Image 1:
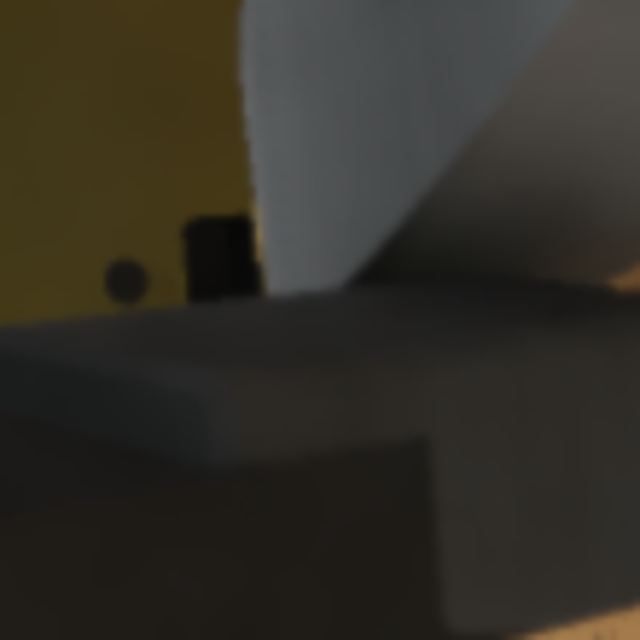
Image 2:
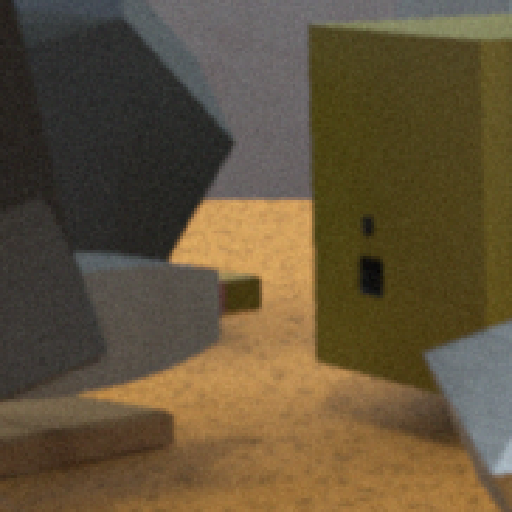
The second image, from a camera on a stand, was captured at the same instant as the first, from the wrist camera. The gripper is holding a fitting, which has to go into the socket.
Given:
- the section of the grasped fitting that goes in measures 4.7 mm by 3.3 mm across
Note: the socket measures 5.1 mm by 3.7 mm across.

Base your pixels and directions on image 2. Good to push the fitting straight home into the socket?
Not yet. Tilt the fitting's tail end 2° toward the top of the picture and 16° further from the camera, pivoting on its tip. Move the fitting 1.1 mm further from the camera. Then push it straight in.
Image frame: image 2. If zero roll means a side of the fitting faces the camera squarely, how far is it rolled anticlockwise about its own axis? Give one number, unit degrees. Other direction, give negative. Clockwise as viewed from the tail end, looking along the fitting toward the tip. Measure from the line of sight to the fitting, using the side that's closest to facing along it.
-11
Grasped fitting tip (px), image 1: (296, 251)
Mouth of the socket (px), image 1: (224, 273)
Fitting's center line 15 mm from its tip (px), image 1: (401, 130)
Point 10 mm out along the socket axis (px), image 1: (283, 277)
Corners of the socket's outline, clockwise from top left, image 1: (180, 218), (258, 211), (269, 327), (190, 334)
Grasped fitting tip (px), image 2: (244, 290)
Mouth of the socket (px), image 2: (371, 276)
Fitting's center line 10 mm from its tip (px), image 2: (152, 305)
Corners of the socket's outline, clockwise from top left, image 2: (357, 253), (383, 258), (384, 299), (358, 293)
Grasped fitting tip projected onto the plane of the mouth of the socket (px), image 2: (376, 276)
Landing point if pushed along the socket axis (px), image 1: (220, 248)
